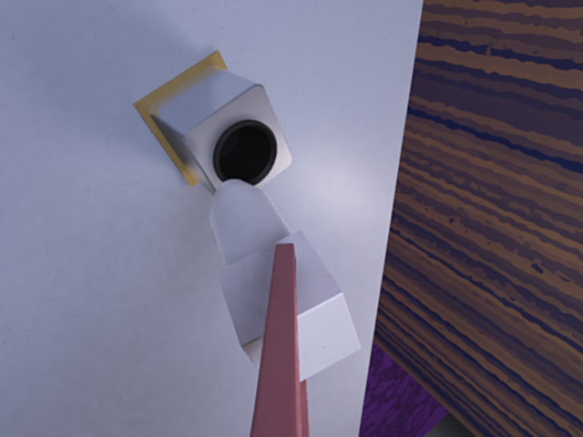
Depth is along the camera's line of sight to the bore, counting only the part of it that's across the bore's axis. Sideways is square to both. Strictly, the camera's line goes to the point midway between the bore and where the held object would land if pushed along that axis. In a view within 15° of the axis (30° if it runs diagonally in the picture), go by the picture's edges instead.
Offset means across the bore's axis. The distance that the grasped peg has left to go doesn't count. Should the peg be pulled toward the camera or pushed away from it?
pushed

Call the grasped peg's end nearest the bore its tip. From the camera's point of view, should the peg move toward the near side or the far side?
Toward the far side.

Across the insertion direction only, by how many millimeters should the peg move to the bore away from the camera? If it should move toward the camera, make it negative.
+15 mm

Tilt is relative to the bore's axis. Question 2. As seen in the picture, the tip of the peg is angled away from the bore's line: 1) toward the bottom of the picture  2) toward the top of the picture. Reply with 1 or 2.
2

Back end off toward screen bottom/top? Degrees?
Toward screen bottom, 11.8°

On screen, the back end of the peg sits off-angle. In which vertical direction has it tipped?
Down

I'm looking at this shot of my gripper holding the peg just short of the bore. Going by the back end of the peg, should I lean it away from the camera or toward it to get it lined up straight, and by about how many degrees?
Away from the camera, 8.6°

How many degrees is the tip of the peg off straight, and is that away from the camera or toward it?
8.6°, away from the camera

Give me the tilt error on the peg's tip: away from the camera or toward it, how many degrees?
Away from the camera, 8.6°

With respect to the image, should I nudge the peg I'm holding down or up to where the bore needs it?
up
